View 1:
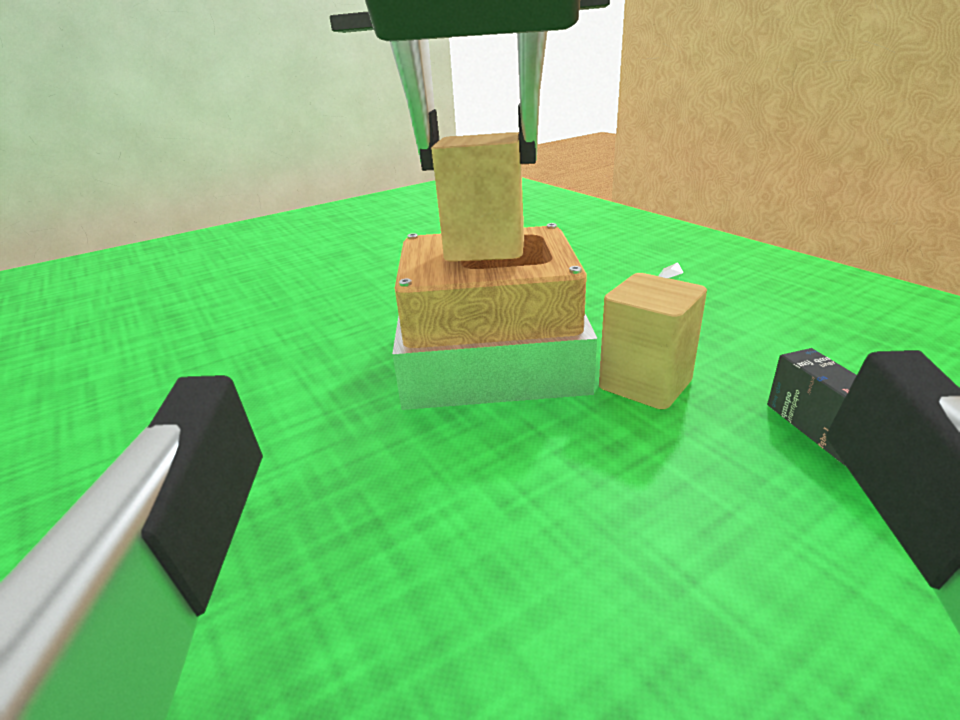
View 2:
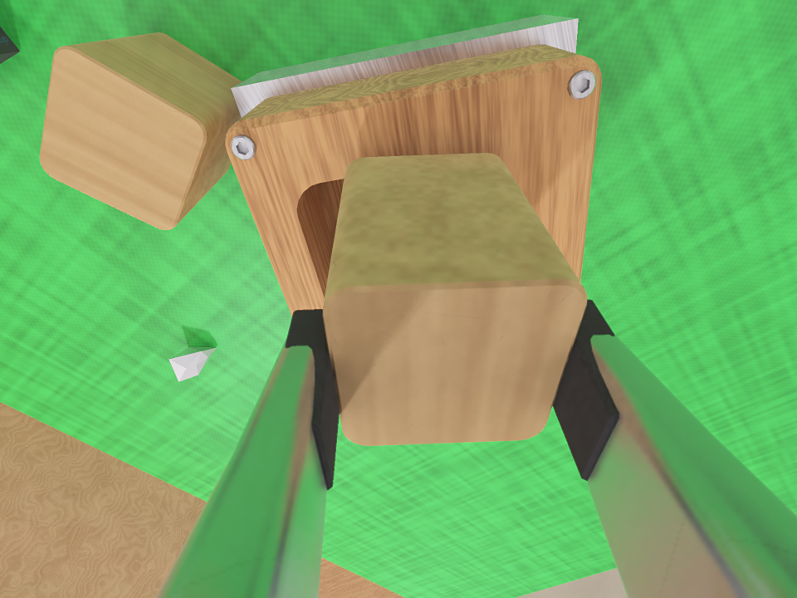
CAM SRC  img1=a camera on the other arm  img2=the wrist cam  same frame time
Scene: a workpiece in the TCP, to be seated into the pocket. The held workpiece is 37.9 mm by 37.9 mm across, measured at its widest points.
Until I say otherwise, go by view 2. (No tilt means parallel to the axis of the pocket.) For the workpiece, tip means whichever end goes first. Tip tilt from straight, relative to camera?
2.7° toward the camera.
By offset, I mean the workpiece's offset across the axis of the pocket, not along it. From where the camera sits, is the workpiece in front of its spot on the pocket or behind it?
in front
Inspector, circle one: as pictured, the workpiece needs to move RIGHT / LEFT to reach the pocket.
Left
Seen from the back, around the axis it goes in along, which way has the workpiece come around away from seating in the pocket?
Clockwise
